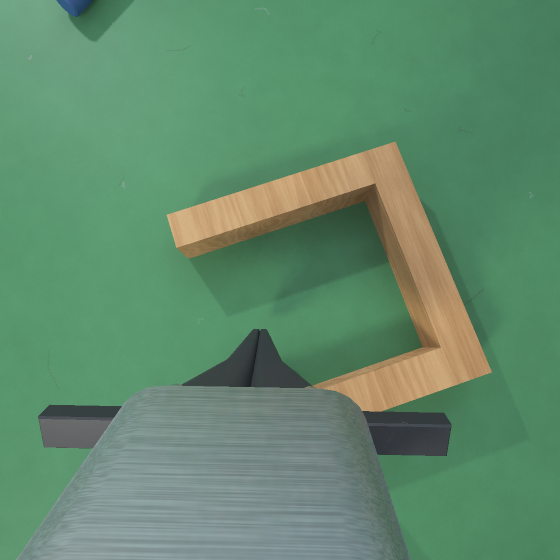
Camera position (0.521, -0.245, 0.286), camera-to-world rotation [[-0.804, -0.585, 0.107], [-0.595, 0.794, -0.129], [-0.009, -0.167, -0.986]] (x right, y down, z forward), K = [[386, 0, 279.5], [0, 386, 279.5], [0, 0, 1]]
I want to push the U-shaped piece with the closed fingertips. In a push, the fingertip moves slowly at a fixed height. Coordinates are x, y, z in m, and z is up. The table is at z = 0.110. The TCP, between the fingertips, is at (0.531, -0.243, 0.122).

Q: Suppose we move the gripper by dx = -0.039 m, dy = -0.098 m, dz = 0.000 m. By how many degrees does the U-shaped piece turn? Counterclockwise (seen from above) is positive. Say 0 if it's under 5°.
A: 0

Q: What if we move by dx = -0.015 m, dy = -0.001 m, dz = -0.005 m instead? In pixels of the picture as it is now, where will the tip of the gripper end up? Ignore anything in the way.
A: (289, 354)

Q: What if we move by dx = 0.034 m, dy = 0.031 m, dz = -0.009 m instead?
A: (158, 344)
